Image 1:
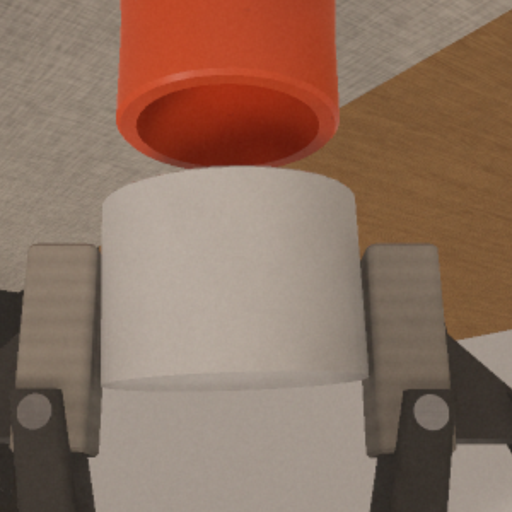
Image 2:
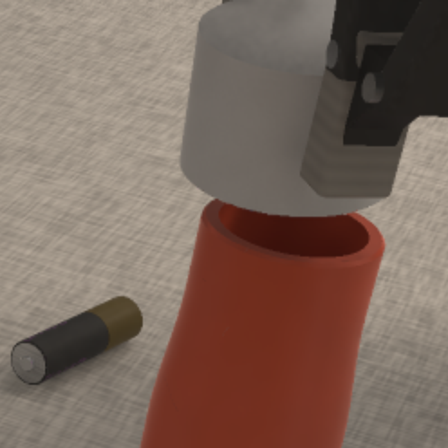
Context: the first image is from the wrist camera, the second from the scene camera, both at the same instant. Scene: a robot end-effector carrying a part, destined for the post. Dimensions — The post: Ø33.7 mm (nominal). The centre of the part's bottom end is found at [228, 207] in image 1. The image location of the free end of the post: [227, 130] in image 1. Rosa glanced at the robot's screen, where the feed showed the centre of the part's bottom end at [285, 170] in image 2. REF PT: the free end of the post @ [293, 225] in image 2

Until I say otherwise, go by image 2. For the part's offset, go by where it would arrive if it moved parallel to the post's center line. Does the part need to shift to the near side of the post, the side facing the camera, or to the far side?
far

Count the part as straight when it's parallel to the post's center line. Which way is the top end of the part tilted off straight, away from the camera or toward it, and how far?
Toward the camera, 4 degrees

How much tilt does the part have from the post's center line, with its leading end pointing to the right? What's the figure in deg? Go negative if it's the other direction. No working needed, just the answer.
3

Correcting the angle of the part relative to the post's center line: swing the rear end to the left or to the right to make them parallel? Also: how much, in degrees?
Right, 3°
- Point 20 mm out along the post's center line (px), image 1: [227, 256]
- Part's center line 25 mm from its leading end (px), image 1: [234, 374]
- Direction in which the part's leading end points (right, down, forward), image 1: [-0.03, -0.96, 0.27]
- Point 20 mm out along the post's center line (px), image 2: [318, 123]
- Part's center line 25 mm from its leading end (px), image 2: [307, 39]
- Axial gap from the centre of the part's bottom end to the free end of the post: 10.9 mm
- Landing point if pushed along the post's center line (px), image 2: [272, 225]
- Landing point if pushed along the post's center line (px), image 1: [228, 142]

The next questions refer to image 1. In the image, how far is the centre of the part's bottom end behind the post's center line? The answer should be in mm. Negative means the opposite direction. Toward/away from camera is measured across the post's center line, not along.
4.2

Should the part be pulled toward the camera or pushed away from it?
pulled
